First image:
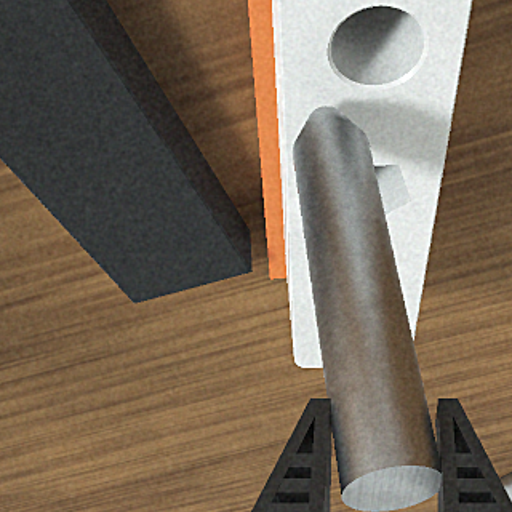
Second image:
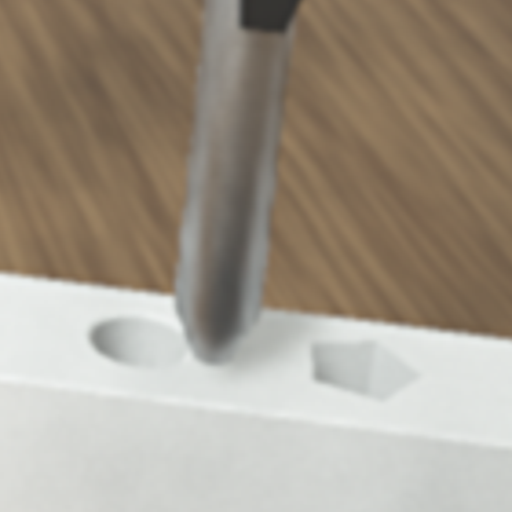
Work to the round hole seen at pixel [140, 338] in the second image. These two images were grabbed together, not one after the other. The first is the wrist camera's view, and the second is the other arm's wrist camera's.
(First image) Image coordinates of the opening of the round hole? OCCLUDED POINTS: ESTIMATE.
[378, 49]
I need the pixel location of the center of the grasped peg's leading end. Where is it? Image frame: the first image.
[325, 119]
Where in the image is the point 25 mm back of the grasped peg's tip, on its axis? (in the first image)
[344, 221]
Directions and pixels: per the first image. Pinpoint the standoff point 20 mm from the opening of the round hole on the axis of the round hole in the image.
[394, 129]
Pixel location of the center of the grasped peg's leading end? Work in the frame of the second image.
[212, 355]
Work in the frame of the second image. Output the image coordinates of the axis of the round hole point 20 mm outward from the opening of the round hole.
[154, 231]
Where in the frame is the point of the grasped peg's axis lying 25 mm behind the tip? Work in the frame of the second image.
[227, 213]
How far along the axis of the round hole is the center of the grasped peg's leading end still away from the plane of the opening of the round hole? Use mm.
4.4 mm
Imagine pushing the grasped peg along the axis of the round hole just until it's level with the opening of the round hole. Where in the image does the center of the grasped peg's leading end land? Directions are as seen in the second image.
[208, 379]
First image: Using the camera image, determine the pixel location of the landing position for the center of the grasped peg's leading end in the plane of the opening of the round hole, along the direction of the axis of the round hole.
[323, 103]
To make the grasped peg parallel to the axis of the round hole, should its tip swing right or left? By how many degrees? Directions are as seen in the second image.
1.7° left
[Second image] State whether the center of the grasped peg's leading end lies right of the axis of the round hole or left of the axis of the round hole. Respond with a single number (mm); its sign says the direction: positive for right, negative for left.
11.7
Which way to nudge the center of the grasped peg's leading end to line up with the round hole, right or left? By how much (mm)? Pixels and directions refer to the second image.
11.7 mm left
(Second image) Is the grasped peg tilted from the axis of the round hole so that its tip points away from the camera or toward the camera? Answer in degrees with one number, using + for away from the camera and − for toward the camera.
-1.5
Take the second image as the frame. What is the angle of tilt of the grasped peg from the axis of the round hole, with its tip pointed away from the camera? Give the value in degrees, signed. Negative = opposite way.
-1.5
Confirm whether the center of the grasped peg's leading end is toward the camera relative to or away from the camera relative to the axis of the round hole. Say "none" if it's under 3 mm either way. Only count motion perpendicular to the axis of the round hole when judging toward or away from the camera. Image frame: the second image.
Toward
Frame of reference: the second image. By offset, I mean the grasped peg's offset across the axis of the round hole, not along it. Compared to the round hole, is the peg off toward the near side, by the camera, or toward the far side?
Toward the near side, 9.2 mm.
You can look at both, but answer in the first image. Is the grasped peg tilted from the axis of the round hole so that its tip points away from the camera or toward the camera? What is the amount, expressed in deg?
1.3° away
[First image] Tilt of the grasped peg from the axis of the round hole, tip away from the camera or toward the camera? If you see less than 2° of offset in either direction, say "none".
none
